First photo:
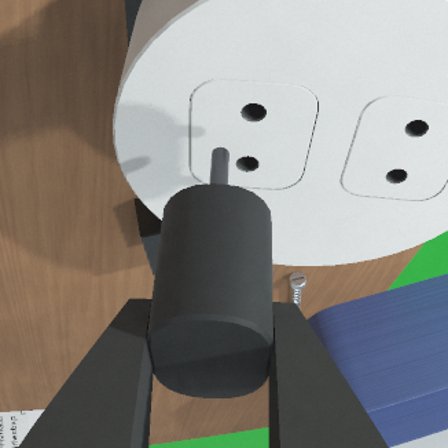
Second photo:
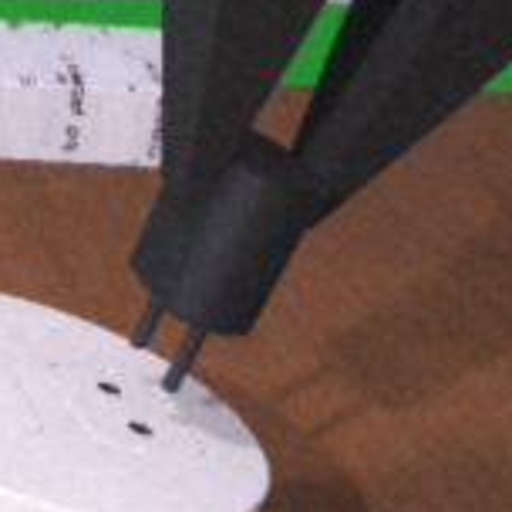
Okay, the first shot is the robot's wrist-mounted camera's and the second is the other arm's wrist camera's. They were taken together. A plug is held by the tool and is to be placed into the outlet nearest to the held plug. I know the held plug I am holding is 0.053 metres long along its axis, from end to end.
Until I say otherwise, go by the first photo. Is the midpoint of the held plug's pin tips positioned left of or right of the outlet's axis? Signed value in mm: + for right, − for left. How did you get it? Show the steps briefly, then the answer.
Leading end at (220, 179), outlet at (250, 139)
Gap along the axis ≈ 8.2 mm
Pushed straight in, it lands at (221, 156)
Its miss has a component of 28.7 px left
Scale that way ≈ 3.8 px/mm
Offset = 28.7 / 3.8 = 7.6 mm
Answer: -7.6

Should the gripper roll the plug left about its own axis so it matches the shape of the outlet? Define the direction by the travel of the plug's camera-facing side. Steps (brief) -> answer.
Across its leading end, its midline runs from (212, 179) to (228, 179)
Matched to the outlet, that would run from (212, 179) to (228, 180)
So it's rolled about 2° left
Answer: No

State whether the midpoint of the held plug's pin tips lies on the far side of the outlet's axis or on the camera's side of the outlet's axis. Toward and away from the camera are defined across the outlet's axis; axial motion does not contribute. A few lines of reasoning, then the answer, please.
The first photo: leading end at (220, 179), outlet at (250, 139)
The second photo: leading end at (151, 367), outlet at (124, 408)
Let g be the gap along the axis, d the offset away from the first photo's camera, and s the offset to the right in the first photo
s ≈ -7.6 mm
In the first photo it looks 10.4 mm out along the axis: 0.7 g + 0.71 d + 0.03 s = 10.4
In the second photo it looks 11.2 mm out along the axis: 0.93 g + 0.29 d - 0.21 s = 11.2
Solving: g = 8.2 mm, d = 6.9 mm
Answer: Far side

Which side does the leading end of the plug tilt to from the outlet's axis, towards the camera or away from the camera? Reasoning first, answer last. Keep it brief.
If it were straight, the plug would be seen about 49° from end-on
It's seen about 45° from end-on
Its rear end leans 49 - 45 = 4° towards the camera, so its leading end points away from the camera
Answer: Away
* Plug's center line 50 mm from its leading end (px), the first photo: (210, 350)
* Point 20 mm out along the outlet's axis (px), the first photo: (250, 198)
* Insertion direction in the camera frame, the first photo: [0.02, -0.88, 0.48]
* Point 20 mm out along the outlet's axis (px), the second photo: (157, 330)
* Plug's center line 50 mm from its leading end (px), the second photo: (252, 165)
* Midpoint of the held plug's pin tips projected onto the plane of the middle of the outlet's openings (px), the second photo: (138, 397)

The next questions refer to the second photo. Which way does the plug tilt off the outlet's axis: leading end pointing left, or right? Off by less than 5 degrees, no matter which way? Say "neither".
neither

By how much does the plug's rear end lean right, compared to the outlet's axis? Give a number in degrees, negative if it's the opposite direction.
3
